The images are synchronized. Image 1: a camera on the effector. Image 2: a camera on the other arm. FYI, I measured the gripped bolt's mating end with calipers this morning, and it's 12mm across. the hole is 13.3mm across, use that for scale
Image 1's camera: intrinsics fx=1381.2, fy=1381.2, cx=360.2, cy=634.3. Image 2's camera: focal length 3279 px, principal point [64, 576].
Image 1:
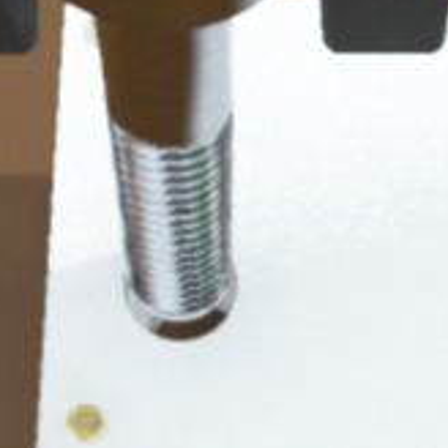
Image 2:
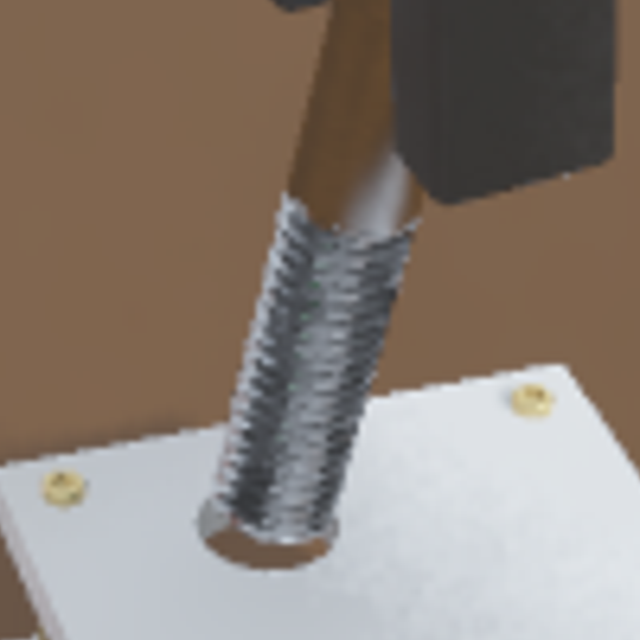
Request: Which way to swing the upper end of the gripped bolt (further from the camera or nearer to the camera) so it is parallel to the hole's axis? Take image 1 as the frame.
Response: nearer
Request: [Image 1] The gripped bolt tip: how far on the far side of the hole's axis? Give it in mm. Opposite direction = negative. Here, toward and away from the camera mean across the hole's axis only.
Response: 0.2
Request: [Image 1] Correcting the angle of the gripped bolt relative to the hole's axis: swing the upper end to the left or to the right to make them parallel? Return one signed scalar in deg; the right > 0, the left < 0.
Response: -6
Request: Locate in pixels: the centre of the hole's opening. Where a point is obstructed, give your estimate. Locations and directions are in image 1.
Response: [180, 285]
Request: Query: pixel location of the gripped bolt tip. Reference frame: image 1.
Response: [179, 275]
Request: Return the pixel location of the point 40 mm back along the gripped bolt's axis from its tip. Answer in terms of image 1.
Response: [167, 56]
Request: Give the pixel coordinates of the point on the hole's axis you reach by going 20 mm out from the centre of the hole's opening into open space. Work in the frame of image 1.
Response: [162, 220]
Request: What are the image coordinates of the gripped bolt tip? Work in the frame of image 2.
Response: [272, 503]
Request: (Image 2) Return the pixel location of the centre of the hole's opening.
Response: [268, 524]
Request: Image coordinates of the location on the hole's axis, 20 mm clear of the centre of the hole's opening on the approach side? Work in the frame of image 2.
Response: [277, 351]
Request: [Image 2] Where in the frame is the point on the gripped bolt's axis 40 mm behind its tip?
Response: [367, 147]
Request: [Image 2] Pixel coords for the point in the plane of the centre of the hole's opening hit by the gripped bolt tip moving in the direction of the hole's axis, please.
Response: [271, 524]
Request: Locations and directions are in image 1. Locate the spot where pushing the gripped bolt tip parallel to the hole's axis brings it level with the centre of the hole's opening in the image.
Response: [181, 283]
